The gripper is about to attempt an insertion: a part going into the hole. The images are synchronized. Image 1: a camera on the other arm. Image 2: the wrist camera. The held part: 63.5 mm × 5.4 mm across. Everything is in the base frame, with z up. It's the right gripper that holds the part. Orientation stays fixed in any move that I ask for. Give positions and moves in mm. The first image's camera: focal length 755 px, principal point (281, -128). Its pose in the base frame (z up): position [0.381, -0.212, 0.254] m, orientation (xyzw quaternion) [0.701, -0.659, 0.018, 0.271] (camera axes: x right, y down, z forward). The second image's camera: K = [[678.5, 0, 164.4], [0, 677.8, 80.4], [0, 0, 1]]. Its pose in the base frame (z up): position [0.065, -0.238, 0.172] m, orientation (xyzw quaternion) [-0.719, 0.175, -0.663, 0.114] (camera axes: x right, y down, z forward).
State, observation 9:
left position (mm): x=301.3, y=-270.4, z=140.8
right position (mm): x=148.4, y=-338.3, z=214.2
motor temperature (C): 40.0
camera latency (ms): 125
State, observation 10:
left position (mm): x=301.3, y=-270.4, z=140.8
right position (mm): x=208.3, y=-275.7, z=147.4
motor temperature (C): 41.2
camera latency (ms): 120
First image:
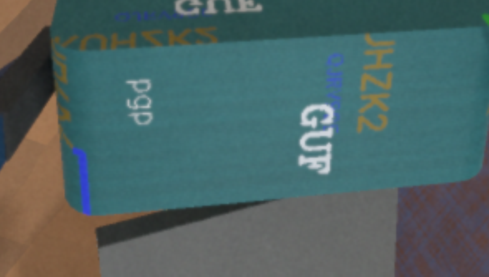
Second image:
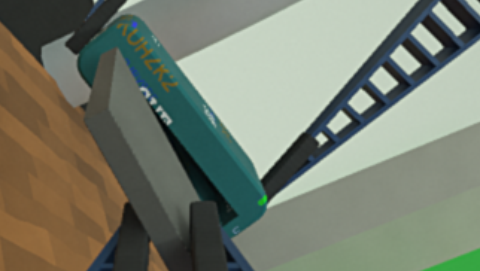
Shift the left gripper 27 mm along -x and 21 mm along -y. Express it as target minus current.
x=-27.0, y=-21.0, z=0.0

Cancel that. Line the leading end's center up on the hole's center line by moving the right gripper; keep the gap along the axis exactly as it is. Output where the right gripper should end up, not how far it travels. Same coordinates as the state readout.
x=208.9, y=-281.6, z=148.7
